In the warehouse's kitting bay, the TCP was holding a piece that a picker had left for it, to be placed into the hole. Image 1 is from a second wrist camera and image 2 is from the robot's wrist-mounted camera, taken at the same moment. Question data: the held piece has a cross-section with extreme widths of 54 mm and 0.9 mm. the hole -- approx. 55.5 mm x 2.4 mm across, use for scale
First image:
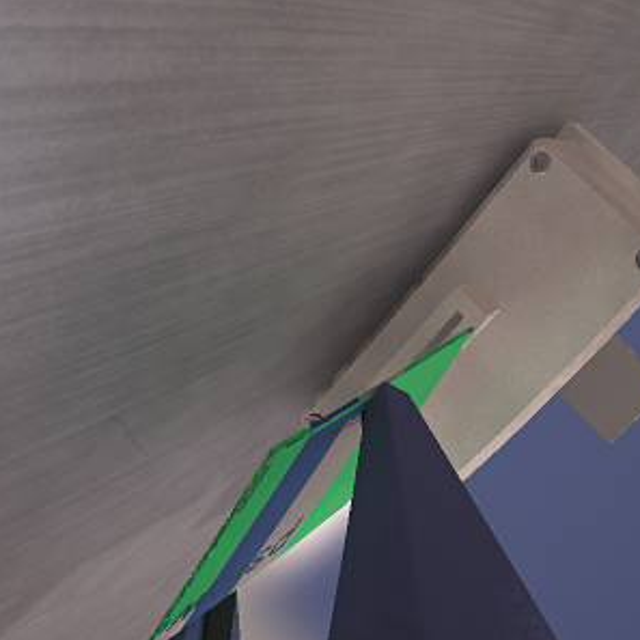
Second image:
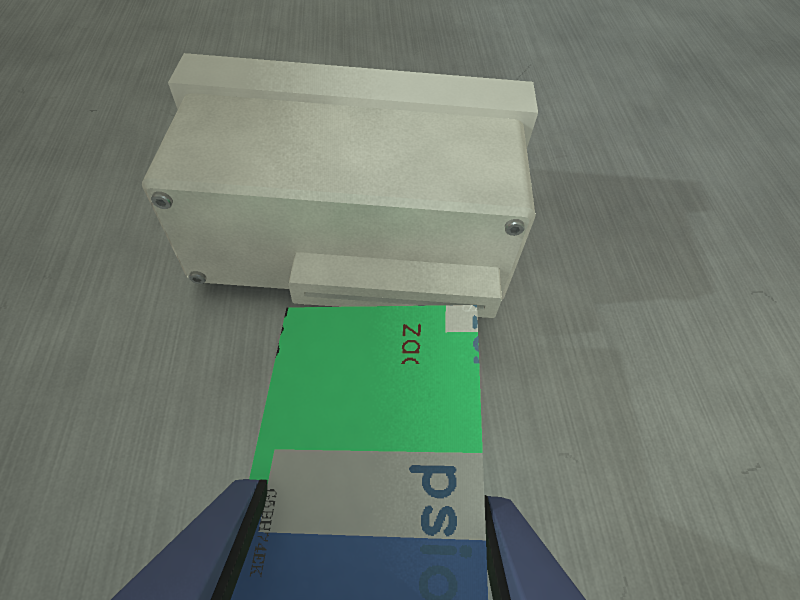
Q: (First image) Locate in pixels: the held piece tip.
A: (414, 414)
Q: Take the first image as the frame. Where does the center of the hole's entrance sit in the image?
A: (392, 388)
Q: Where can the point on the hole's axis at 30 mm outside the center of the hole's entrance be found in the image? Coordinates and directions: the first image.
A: (338, 422)
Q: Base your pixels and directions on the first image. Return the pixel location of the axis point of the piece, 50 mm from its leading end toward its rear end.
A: (313, 489)
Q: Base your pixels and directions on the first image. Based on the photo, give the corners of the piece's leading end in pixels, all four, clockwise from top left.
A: (468, 331), (471, 333), (364, 487), (362, 485)
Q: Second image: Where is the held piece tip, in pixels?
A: (380, 306)
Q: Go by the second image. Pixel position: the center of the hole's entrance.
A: (394, 300)
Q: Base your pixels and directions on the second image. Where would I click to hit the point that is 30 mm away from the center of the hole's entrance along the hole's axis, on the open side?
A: (388, 390)
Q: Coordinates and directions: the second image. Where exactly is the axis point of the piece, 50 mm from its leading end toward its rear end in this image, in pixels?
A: (363, 489)
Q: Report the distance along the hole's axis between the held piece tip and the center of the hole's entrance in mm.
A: 8.9 mm
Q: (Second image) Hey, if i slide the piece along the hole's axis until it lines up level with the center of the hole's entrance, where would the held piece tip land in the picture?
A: (382, 281)
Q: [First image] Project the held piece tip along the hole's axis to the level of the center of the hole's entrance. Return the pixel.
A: (427, 404)
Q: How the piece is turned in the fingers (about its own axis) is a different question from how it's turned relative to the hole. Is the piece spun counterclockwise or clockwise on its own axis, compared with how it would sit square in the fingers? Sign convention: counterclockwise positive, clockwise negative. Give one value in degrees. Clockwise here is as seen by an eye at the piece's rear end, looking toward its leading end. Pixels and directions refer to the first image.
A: 10
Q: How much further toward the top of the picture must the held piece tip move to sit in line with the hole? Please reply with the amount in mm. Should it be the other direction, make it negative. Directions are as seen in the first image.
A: 2.8
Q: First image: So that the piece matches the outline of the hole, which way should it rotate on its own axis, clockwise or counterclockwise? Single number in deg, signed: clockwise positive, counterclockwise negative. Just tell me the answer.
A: 9
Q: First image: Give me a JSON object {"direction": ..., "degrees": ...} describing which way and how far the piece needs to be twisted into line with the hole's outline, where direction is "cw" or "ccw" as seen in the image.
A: {"direction": "cw", "degrees": 9}
